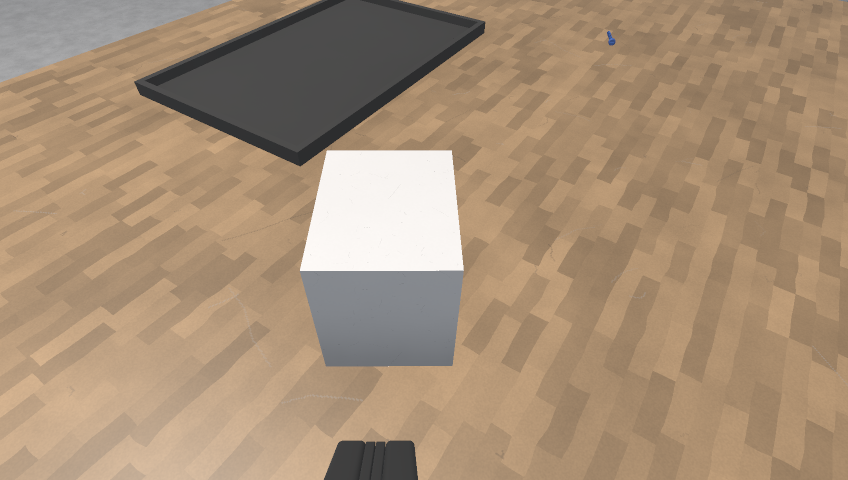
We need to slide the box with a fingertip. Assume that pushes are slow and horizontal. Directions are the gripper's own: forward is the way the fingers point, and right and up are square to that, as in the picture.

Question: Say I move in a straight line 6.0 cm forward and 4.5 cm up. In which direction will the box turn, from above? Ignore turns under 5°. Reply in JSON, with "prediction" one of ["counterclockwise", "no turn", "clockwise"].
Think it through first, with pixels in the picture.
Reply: The push goes from (376, 466) to (387, 250).
In the picture, it goes mostly up.
The center of mass is at (389, 257). Projected to the push's height, it's at (388, 236).
The push's line passes through the center of mass.
Pushing up, through the center of mass, slides it with almost no turn.
Answer: {"prediction": "no turn"}
